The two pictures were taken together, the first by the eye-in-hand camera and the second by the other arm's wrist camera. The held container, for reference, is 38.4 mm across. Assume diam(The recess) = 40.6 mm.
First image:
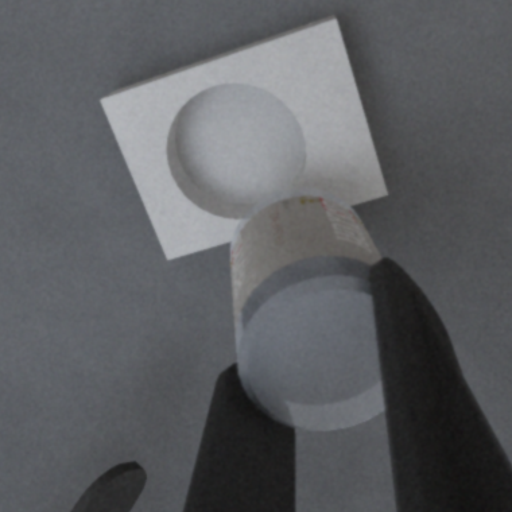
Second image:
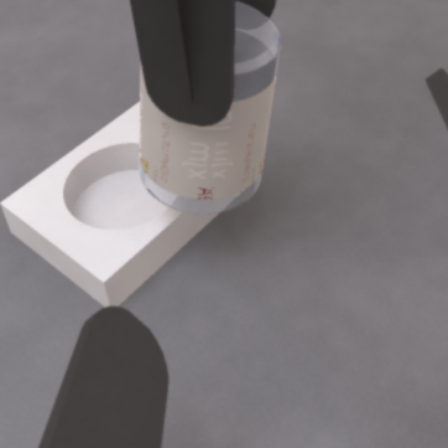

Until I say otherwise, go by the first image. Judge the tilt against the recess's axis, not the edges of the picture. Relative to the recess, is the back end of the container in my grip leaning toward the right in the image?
Yes
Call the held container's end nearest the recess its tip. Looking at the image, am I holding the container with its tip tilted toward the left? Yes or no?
Yes
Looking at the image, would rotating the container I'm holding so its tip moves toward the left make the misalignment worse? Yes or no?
Yes
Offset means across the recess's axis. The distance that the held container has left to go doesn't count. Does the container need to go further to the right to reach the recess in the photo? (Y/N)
N
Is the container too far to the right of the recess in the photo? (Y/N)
Y
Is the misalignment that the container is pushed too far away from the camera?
Yes
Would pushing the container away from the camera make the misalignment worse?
Yes
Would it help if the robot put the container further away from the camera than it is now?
No
